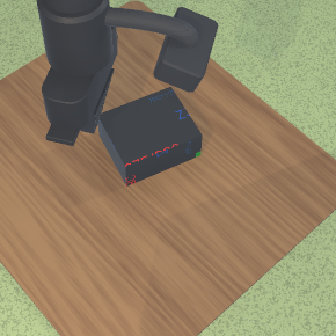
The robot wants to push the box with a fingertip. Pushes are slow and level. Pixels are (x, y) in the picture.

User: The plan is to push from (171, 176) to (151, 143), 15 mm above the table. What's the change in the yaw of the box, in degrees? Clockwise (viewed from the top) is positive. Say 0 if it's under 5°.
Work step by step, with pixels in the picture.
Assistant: In the picture, it goes mostly up.
The center of mass is at (149, 135).
The push's line passes through the center of mass.
Pushing up, through the center of mass, slides it with almost no turn.
Answer: 0
